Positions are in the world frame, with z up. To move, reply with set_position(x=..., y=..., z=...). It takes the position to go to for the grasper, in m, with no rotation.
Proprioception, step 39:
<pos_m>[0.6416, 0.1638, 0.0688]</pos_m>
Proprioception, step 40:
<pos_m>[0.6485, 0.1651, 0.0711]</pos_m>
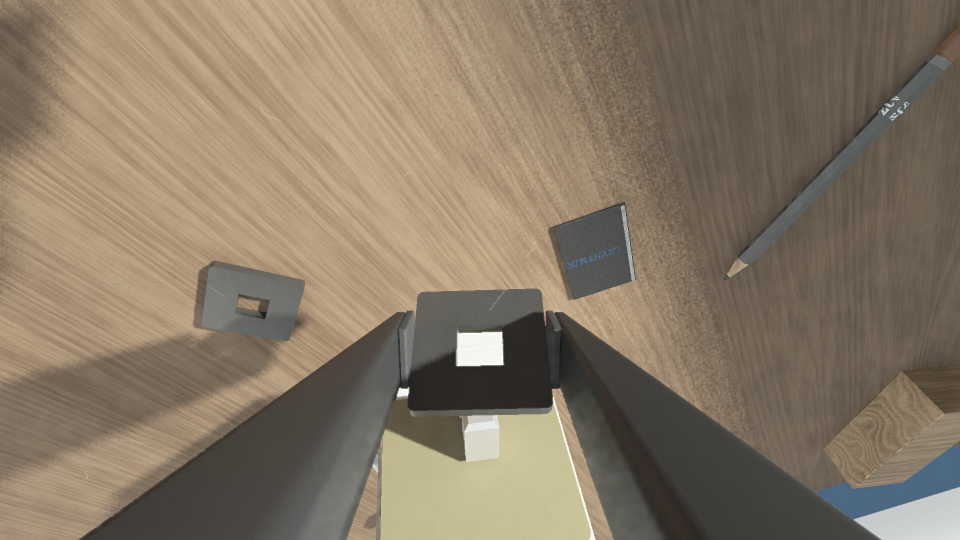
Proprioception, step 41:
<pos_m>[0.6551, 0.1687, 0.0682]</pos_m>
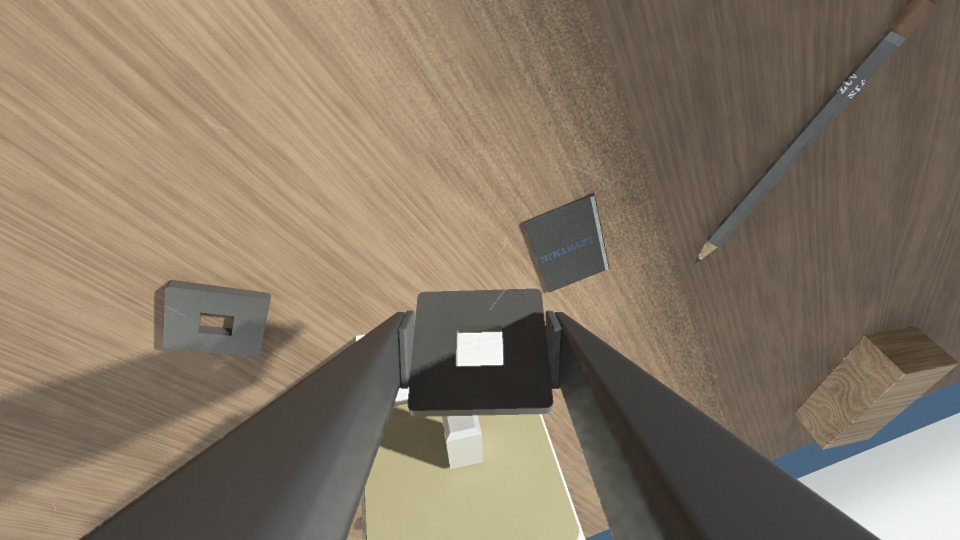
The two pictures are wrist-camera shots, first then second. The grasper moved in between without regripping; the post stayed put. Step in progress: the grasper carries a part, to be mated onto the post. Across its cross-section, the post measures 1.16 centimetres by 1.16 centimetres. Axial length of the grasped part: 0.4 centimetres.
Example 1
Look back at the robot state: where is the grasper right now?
[0.6551, 0.1687, 0.0682]
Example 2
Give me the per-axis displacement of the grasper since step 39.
[0.0135, 0.0049, -0.0006]
